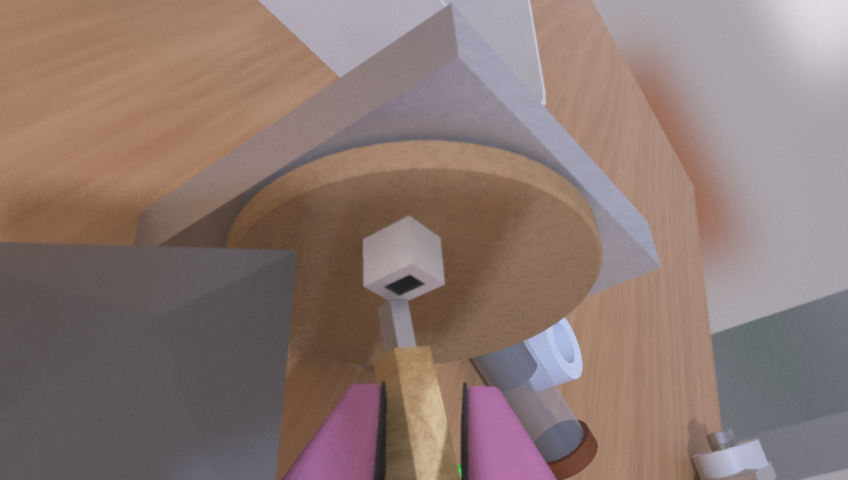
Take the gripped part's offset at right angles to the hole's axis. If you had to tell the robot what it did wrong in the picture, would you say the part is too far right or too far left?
I'd say it's too far left.
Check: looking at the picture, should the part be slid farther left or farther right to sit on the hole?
Farther right
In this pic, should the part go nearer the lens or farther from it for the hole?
Nearer
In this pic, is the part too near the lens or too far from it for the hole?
Too far
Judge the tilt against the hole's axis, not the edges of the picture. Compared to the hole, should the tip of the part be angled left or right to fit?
Right.
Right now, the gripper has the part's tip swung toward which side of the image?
Left
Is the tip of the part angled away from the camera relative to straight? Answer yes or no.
no
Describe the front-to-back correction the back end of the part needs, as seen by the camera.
Leaning toward the camera
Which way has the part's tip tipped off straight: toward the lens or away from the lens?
Toward the lens, by 15°.
